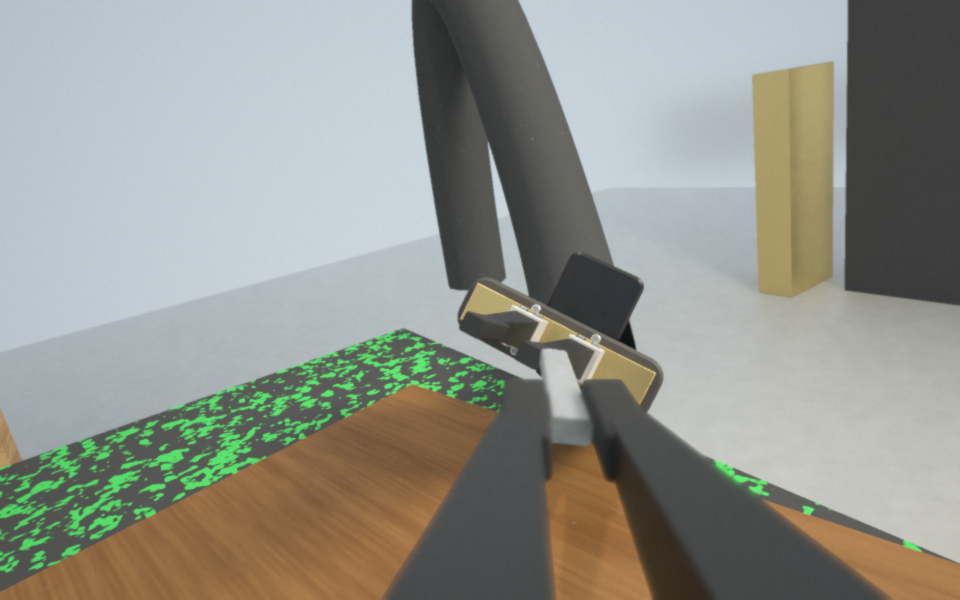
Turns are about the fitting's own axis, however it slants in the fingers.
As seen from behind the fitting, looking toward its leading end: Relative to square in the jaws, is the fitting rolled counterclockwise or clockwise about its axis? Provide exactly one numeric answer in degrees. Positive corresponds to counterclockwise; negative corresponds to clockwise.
-5
